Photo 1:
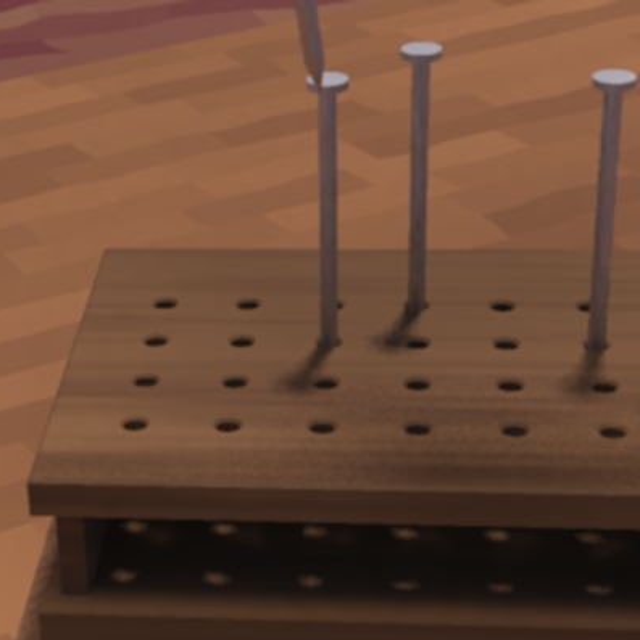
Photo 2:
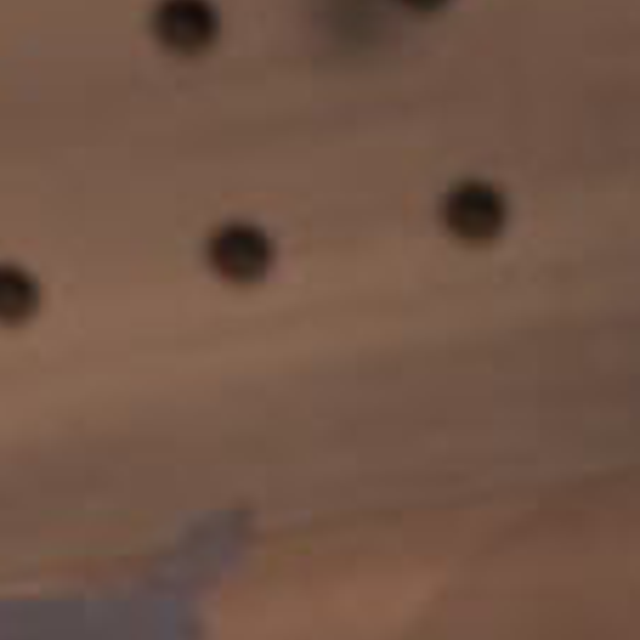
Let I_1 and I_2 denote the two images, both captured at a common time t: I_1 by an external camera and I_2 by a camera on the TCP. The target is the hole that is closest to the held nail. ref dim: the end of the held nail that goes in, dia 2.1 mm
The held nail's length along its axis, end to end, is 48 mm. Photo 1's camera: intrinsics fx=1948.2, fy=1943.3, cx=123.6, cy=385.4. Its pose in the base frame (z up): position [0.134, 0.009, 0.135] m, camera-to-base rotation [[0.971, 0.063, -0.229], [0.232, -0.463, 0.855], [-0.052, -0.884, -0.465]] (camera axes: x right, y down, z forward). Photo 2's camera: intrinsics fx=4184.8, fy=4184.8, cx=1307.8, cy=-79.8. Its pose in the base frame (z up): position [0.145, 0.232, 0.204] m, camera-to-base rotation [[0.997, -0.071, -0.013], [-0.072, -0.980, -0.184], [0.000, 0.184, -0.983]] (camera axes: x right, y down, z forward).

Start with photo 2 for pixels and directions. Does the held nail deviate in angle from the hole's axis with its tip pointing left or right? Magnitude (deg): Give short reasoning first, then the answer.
Tip at (250, 508)
10 mm back along its center line: (124, 621)
If it were straight, that would be at (169, 613)
The difference has a component of 46.9 px left
At about 32.41 px/mm, that's 46.9 / 32.41 = 1.4 mm
Its rear end leans asin(1.4 / 10) = 8° that way, so its tip points right
Answer: Right, 8 degrees

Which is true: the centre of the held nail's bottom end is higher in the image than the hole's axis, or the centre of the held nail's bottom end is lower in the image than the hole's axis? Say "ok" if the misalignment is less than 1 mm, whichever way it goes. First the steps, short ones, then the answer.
Tip at (250, 508), hole at (473, 214)
Gap along the axis ≈ 37.6 mm
Pushed straight in, it lands at (473, 220)
Its miss has a component of 5.1 px toward the bottom of the picture
Scale that way ≈ 23.1 px/mm
Offset = 5.1 / 23.1 = 0.2 mm
Answer: ok

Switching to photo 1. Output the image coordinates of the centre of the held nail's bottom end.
(319, 91)

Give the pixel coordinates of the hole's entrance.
(322, 426)

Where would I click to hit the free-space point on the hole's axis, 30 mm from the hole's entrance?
(320, 163)

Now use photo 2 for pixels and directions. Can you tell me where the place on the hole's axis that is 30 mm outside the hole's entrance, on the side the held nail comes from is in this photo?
(305, 432)

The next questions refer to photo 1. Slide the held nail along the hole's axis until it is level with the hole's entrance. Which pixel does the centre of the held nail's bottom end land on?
(321, 427)

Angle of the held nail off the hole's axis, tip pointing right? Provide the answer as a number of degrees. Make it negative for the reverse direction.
+9
